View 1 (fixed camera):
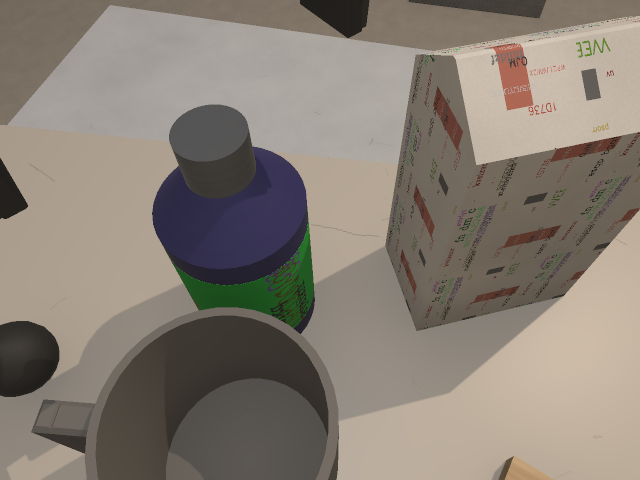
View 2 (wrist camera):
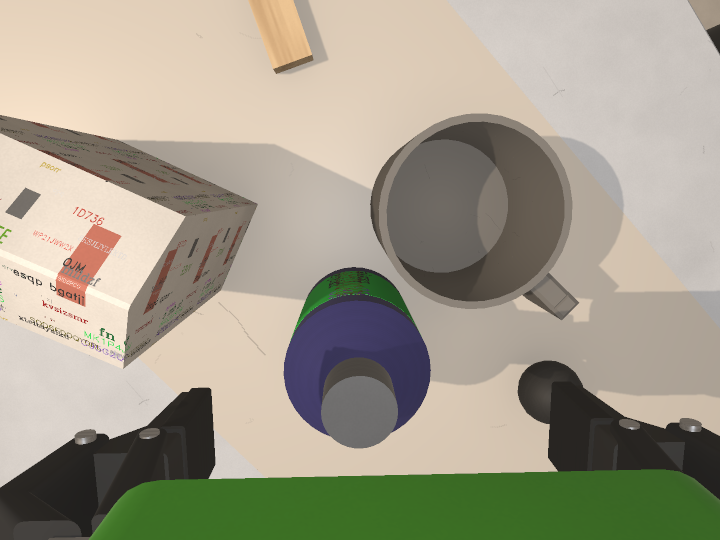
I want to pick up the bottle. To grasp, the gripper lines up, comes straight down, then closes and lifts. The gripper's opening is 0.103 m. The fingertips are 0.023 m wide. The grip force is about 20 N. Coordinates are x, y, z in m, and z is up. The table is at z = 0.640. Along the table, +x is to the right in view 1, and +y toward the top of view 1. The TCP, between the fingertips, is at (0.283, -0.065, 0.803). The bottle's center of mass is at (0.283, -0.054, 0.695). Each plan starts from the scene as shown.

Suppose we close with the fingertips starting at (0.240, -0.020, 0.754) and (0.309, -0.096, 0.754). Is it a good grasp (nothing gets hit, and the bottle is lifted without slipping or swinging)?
Yes.

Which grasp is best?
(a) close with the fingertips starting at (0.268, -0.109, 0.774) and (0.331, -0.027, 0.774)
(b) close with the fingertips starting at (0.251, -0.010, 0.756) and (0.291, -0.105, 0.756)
(b)

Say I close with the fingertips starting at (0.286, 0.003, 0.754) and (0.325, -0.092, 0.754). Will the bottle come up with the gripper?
No.

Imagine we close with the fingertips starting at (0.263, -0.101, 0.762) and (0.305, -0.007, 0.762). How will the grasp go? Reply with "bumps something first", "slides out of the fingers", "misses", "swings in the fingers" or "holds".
holds

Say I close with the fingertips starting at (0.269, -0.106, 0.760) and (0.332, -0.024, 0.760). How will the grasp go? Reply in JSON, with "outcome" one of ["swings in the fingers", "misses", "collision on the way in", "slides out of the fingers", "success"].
{"outcome": "slides out of the fingers"}

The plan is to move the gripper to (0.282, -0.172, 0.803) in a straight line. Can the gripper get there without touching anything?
Yes.

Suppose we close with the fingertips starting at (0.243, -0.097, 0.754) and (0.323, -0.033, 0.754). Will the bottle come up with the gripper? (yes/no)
yes

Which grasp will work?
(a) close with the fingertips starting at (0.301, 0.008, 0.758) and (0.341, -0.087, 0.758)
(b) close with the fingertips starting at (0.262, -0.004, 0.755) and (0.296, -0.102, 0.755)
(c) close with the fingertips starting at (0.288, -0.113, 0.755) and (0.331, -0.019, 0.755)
(b)
